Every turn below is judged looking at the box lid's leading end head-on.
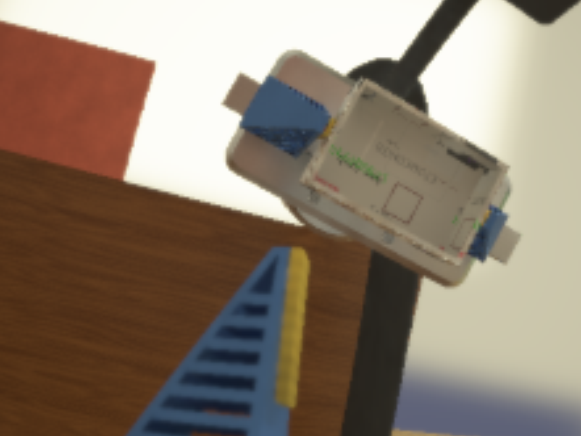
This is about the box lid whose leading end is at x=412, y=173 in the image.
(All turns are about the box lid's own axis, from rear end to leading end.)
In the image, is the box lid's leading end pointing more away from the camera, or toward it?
toward
